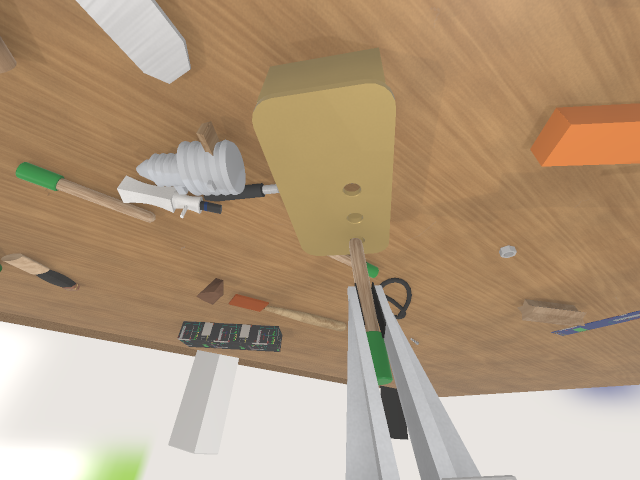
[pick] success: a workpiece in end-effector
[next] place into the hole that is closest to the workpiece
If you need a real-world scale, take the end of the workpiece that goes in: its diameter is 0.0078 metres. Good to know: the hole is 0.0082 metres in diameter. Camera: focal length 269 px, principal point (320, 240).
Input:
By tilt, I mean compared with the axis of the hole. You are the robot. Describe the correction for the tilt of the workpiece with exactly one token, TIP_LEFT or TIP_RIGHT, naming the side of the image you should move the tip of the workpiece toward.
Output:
TIP_RIGHT
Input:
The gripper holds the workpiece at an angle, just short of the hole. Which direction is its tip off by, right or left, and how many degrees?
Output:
Left, 6 degrees
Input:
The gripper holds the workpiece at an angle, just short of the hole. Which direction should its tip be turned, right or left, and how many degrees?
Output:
Right, 6 degrees
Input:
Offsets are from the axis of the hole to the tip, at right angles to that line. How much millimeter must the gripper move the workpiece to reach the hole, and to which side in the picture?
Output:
1.5 mm to the right
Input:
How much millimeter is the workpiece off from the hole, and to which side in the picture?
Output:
1.5 mm to the left
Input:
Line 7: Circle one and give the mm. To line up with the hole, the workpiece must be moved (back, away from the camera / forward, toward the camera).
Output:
Back, away from the camera, 2.2 mm
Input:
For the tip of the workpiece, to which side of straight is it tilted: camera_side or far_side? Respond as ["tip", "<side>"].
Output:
["tip", "far_side"]
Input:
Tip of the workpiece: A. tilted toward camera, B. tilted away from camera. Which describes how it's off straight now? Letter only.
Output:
B
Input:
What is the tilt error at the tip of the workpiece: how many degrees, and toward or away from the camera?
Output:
4° away from the camera
